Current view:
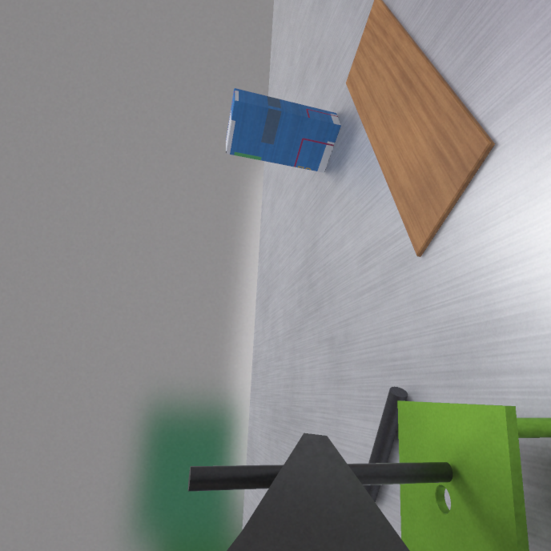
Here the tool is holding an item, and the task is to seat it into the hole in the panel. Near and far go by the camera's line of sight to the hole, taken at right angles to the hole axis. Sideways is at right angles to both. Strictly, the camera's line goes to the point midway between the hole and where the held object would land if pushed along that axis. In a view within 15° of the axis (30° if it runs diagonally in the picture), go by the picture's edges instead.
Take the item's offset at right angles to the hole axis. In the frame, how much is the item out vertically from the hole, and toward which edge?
6.9 mm, toward the top edge
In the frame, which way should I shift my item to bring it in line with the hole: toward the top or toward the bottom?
bottom
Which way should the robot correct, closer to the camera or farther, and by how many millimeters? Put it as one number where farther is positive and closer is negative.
+6.5 mm
